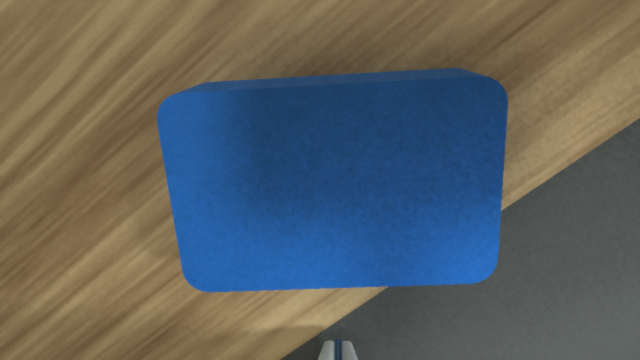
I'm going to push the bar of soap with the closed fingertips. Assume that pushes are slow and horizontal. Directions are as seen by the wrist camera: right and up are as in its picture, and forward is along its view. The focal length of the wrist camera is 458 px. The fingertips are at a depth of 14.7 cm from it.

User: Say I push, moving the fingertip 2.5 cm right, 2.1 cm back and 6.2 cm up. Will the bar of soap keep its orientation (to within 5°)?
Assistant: No.

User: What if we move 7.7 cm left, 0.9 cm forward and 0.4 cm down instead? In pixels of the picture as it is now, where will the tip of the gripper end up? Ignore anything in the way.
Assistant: [112, 358]

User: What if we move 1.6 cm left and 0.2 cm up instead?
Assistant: [287, 350]
